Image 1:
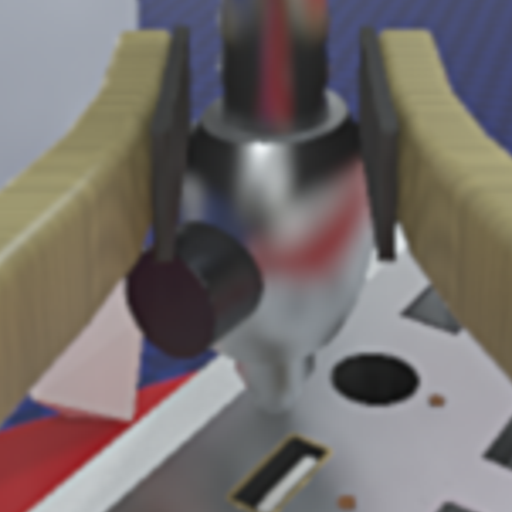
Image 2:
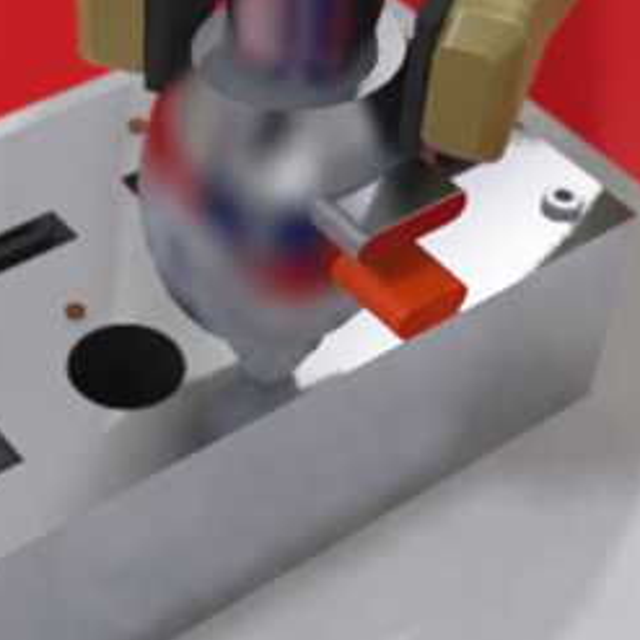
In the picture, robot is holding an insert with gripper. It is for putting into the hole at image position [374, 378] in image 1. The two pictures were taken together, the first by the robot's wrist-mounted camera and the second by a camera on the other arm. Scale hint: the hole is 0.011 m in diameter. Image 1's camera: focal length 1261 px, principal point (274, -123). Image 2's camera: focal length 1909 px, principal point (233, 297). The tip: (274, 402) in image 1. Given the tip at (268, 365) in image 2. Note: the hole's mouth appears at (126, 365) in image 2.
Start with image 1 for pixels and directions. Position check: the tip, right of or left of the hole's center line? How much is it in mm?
11.9 mm left

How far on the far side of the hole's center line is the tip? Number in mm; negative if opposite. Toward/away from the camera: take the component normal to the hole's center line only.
-5.3
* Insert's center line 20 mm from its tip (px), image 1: (274, 246)
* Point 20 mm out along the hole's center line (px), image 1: (377, 227)
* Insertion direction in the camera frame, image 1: [0.00, 0.98, 0.22]
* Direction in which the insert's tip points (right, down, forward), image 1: [0.00, 0.98, 0.22]
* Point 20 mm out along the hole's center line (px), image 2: (129, 202)
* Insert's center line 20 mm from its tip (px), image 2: (284, 202)
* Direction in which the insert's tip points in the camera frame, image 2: [-0.05, 0.71, 0.70]
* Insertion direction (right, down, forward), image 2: [-0.05, 0.71, 0.70]
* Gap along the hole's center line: 0.1 mm
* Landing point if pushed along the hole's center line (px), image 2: (268, 366)
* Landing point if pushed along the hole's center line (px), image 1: (274, 403)
